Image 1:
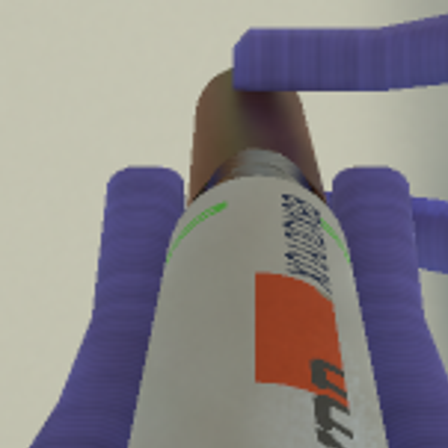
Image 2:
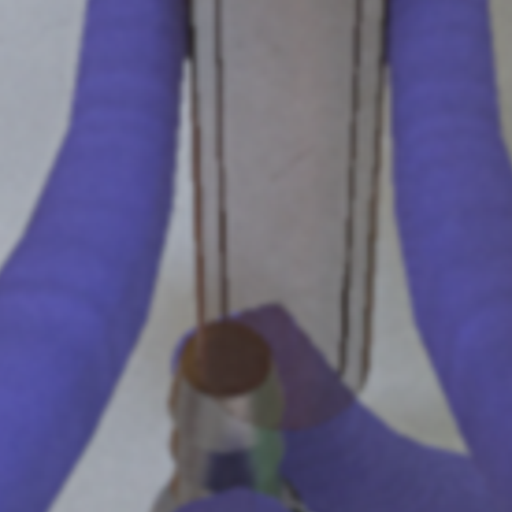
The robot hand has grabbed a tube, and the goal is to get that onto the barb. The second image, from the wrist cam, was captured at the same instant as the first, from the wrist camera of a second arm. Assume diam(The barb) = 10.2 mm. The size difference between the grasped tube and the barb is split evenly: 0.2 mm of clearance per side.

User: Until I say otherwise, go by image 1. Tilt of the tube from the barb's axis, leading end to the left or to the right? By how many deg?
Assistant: right, 1.3°

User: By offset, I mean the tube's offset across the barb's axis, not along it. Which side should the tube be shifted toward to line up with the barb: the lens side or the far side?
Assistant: the lens side

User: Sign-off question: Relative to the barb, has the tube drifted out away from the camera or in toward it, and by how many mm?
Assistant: Out away from the camera, 5 mm
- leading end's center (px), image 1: (258, 234)
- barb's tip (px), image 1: (258, 186)
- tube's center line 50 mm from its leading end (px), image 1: (250, 124)
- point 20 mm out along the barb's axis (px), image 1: (258, 141)
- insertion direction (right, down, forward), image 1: [0.00, 0.18, -0.98]
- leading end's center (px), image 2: (284, 358)
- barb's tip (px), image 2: (226, 359)
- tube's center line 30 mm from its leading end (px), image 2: (287, 103)
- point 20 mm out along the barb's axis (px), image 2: (224, 200)
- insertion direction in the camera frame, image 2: [-0.02, 0.80, 0.60]
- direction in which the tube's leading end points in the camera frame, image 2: [-0.02, 0.81, 0.58]
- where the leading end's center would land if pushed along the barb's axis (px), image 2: (284, 361)
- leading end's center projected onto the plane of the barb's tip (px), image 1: (258, 235)

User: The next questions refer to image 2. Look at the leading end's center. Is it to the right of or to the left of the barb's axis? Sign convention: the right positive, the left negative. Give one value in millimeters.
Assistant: 5
